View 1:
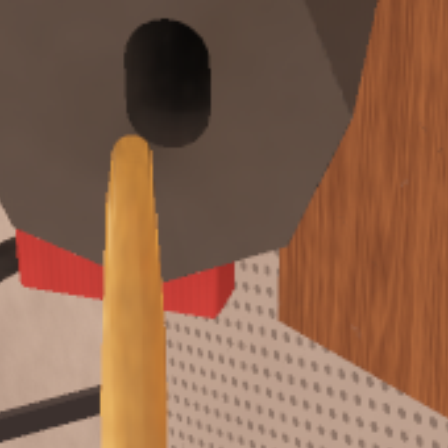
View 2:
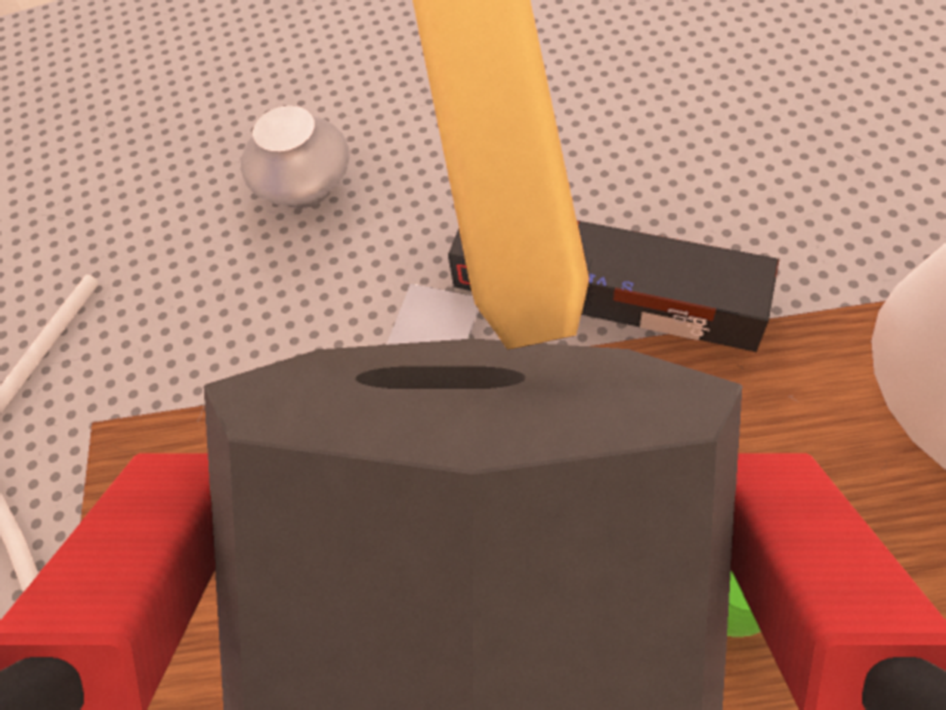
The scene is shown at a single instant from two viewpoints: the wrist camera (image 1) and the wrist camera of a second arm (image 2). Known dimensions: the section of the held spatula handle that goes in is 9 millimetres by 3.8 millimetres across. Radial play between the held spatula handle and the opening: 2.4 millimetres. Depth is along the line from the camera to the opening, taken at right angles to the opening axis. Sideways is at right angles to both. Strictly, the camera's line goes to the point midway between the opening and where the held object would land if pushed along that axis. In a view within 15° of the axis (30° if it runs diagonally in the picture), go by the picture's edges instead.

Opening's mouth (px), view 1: [167, 84]
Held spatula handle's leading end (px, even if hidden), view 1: [128, 169]
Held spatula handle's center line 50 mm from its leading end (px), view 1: [132, 347]
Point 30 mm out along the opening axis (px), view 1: [100, 226]
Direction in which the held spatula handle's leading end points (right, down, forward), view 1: [-0.02, -0.36, 0.93]
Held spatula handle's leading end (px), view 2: [541, 342]
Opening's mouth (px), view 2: [440, 376]
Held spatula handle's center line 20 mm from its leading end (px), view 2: [489, 89]
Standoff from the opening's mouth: 3 mm
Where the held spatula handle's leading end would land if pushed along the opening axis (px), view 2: [540, 386]
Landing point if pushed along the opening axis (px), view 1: [135, 154]

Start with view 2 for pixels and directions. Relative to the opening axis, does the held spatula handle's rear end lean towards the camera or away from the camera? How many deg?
Away, 13°

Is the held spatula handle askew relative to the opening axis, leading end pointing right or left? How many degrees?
Right, 12°

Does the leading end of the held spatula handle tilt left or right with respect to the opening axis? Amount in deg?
Right, 12°

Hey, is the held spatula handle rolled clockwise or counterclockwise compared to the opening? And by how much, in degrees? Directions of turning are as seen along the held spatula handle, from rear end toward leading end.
Clockwise, 8°

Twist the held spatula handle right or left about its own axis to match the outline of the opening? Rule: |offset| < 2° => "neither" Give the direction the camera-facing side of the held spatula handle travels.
Right

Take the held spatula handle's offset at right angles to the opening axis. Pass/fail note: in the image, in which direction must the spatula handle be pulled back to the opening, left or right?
Left

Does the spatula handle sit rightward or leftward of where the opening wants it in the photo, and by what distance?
Rightward, 8 mm

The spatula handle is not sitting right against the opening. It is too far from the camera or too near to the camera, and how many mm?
Too near to the camera, by 3 mm.

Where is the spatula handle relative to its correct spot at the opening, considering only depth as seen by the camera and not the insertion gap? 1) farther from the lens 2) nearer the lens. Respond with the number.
2

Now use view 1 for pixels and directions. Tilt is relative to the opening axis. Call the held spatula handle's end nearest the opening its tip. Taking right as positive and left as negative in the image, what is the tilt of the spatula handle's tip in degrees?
-7°

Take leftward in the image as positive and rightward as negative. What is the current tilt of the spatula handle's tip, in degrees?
7°
